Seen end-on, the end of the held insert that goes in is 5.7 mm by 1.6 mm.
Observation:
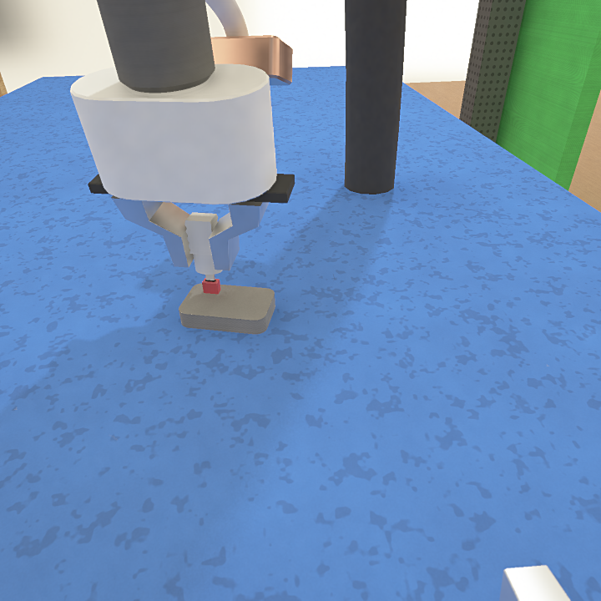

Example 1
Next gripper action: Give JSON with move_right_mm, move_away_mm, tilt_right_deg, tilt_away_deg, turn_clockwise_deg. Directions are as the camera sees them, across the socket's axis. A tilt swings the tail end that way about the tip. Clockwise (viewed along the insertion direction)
{"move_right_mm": 0.0, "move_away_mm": 0.0, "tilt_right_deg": 0, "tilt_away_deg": 0, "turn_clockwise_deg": 0}
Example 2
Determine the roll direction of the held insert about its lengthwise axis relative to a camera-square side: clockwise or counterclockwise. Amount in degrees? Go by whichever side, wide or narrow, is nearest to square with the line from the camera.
Can't tell exactly from this view: somewhere between 50.0° clockwise and 2.0° clockwise. A closer look or another angle would help.
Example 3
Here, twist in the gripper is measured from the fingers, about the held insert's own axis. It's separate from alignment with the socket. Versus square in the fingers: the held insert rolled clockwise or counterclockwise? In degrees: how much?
Hard to tell from this view: probably between 24.0° clockwise and 23.0° counterclockwise. I'd look again from closer, or from another side.
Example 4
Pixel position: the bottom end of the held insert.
[210, 279]
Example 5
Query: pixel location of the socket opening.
[210, 280]
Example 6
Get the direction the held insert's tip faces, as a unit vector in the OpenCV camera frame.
[0.02, 0.82, 0.57]
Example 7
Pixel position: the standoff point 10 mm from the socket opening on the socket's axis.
[208, 266]
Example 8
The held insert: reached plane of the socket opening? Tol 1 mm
Yes
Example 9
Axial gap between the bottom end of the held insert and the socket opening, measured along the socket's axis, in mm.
0.7 mm
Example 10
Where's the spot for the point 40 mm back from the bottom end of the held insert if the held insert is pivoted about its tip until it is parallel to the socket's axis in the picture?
[201, 218]
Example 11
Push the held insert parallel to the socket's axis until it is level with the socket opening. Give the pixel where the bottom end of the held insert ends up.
[210, 280]
